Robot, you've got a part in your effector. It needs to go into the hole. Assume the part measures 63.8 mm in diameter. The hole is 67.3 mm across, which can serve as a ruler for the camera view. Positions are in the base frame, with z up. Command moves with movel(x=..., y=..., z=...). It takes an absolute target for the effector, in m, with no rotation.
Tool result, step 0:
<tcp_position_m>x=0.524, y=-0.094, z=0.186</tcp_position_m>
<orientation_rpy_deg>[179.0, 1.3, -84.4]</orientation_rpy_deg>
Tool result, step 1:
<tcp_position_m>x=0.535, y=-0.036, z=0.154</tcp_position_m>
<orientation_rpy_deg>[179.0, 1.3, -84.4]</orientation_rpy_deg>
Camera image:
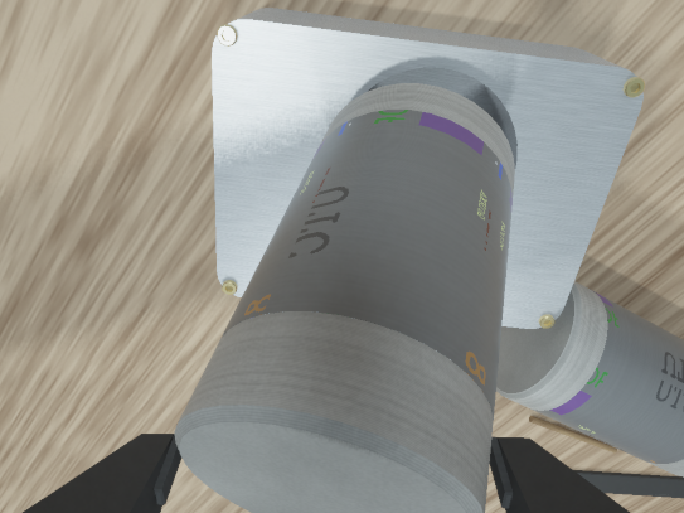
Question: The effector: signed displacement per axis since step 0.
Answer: x=0.011, y=0.058, z=-0.032
